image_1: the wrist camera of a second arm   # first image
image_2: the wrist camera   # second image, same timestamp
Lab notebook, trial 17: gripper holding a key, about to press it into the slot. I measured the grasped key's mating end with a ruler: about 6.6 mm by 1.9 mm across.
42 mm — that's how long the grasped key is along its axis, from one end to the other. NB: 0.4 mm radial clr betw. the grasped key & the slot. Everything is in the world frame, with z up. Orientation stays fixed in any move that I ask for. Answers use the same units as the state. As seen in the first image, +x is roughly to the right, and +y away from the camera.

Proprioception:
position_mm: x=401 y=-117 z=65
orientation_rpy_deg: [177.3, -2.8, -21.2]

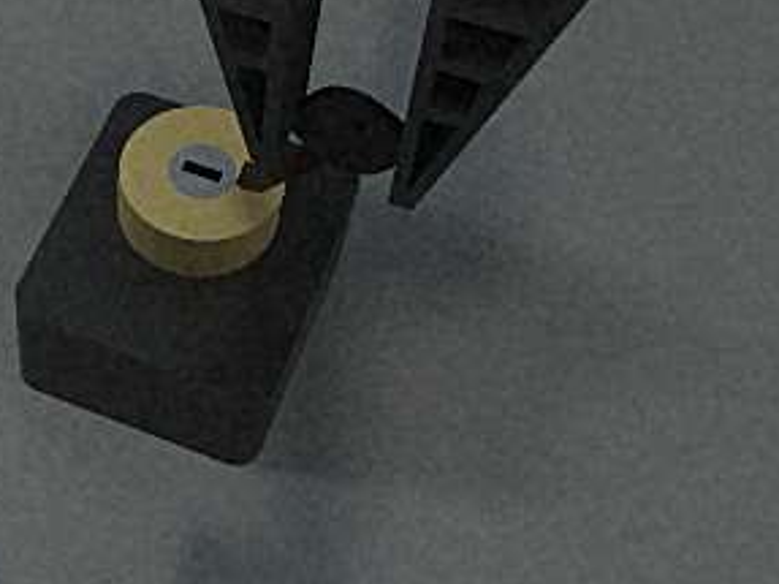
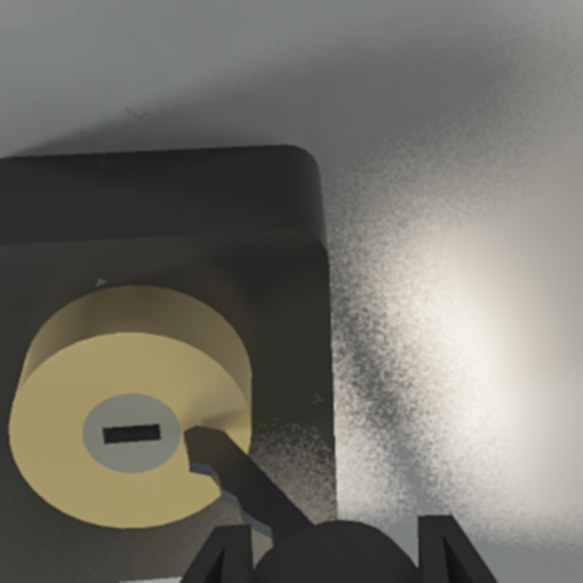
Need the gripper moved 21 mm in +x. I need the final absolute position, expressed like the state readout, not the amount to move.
x=422 y=-117 z=65
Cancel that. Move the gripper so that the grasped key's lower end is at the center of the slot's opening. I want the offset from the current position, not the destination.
x=-7 y=3 z=-1
